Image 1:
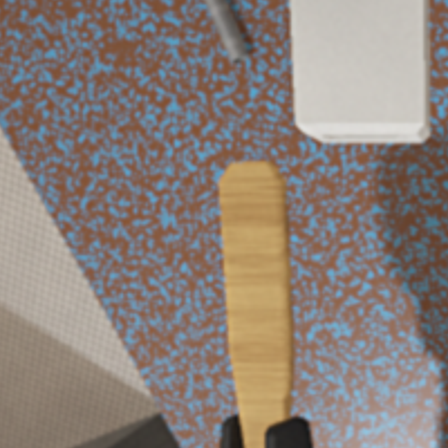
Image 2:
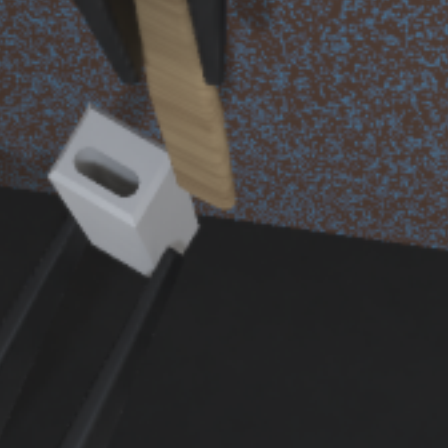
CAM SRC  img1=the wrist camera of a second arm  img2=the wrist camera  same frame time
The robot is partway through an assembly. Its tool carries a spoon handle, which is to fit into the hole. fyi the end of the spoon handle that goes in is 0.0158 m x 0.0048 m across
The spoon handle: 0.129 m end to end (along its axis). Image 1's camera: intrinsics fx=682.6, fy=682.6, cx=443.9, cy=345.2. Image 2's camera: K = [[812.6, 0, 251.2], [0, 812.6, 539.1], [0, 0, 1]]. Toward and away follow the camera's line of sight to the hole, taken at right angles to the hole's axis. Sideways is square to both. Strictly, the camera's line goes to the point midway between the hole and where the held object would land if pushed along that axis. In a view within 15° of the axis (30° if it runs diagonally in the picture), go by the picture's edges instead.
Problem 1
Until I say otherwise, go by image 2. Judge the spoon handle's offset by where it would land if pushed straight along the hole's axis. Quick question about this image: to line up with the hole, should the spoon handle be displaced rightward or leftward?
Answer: It should be displaced leftward.

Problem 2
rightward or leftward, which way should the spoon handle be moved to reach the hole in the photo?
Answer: leftward

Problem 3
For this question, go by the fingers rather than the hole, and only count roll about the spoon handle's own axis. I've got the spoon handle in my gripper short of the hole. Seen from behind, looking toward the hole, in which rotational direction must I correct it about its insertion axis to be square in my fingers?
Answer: Counter-clockwise

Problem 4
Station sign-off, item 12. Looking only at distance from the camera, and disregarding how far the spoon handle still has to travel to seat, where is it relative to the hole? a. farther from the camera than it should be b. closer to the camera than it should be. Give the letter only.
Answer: b

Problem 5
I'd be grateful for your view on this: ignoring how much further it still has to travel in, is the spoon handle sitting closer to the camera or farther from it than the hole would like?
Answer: closer
